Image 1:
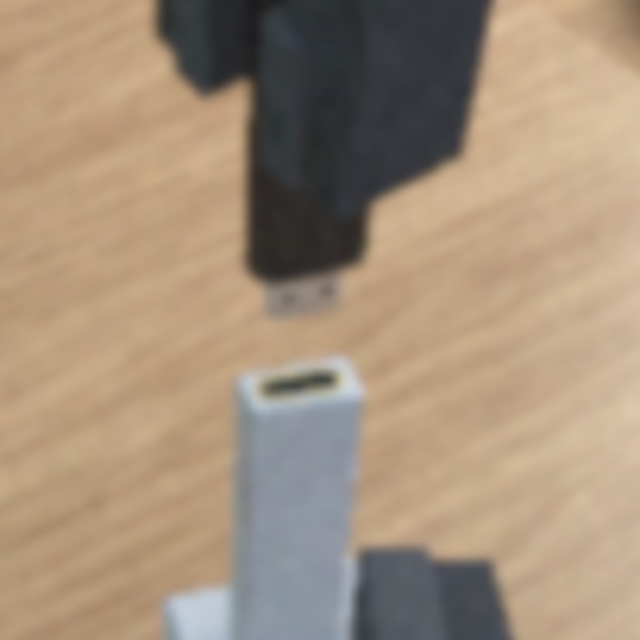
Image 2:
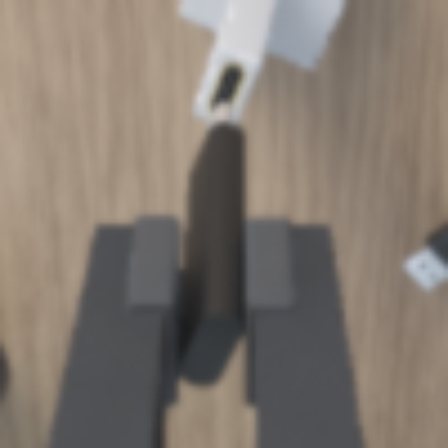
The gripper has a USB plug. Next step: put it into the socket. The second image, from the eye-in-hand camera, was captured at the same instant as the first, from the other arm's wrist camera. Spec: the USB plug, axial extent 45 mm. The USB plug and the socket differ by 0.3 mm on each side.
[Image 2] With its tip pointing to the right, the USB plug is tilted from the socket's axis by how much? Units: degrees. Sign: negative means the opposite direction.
-8

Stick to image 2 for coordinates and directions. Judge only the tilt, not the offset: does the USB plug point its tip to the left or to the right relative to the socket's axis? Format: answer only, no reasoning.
Left

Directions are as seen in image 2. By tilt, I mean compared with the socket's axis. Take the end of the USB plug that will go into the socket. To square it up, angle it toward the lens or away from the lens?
Away from the lens

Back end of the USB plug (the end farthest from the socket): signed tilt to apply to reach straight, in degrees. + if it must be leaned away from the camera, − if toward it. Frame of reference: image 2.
-3°

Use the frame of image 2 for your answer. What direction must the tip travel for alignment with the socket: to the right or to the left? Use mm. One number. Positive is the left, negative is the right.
0.1

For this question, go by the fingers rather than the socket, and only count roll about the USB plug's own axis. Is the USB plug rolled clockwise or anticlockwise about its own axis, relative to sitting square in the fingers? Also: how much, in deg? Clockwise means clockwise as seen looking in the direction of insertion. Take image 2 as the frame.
20° clockwise
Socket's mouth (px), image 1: (299, 384)
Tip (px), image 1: (302, 307)
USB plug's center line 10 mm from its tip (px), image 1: (306, 238)
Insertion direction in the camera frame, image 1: [0.01, 0.64, 0.77]
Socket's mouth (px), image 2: (226, 89)
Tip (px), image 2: (217, 126)
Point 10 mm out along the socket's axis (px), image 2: (217, 123)
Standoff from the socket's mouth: 10.5 mm
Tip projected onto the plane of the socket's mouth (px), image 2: (227, 91)
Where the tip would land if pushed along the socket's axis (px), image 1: (298, 385)
